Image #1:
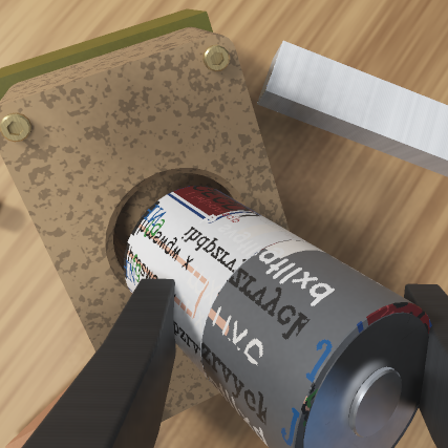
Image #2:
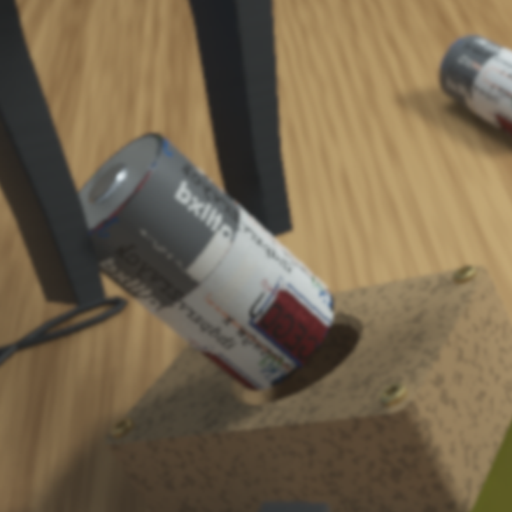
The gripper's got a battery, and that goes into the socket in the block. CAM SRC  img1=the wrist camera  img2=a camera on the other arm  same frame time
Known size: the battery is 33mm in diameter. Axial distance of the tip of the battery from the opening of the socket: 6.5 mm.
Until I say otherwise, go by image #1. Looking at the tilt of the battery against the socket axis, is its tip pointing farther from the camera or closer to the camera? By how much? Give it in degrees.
closer, 8°
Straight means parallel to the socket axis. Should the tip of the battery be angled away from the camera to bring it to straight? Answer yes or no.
yes
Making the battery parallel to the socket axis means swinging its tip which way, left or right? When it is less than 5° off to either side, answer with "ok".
right
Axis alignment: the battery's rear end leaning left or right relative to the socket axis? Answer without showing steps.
right
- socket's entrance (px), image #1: (181, 237)
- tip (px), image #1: (185, 248)
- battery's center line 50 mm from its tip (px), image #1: (325, 360)
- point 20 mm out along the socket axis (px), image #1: (197, 274)
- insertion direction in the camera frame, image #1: [-0.31, -0.24, 0.92]
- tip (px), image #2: (285, 336)
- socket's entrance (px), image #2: (296, 356)
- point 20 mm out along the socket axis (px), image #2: (260, 294)
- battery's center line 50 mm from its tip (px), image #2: (144, 215)
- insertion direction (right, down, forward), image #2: [0.42, 0.84, 0.35]
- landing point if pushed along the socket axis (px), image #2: (296, 356)
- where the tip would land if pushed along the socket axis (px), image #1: (181, 237)
